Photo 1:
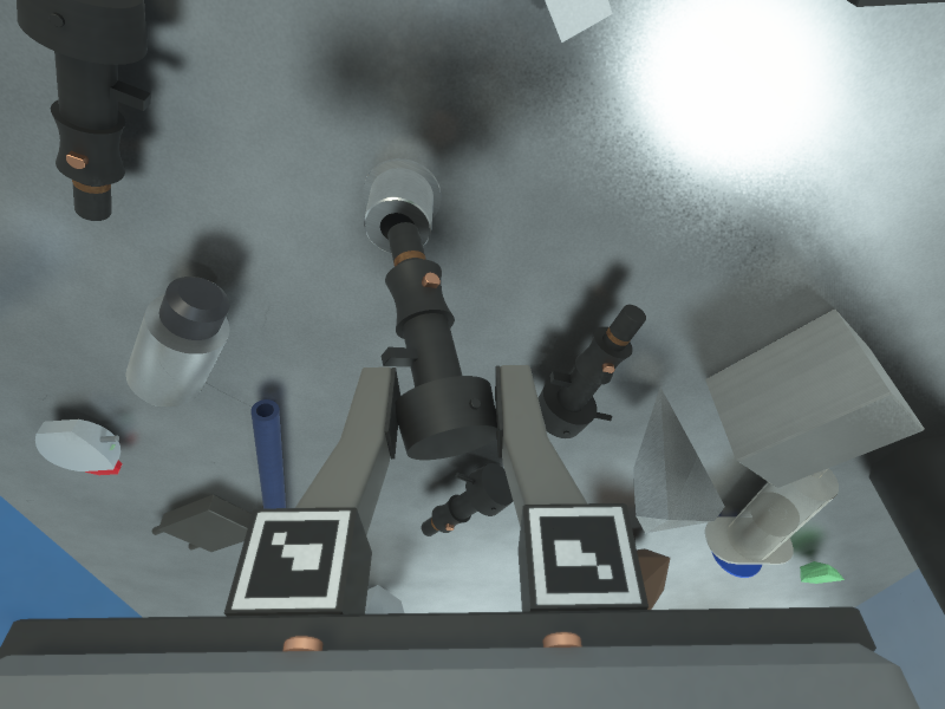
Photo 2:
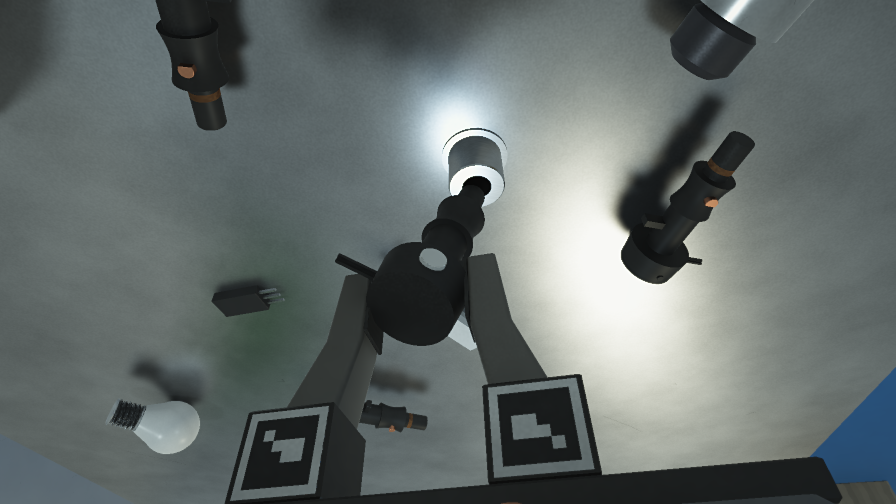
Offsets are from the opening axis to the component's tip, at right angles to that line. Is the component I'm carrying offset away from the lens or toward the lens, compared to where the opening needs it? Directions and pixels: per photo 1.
It's offset toward the lens.

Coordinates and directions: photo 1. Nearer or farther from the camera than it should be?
nearer

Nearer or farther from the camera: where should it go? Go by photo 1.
farther

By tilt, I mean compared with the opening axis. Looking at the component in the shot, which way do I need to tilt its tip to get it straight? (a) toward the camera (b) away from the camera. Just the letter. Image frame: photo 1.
b

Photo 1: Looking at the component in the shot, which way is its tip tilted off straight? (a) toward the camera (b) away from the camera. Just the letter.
a

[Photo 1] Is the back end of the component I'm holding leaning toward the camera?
No.

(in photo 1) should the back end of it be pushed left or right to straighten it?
left

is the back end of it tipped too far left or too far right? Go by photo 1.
right

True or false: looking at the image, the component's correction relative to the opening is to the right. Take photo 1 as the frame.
False
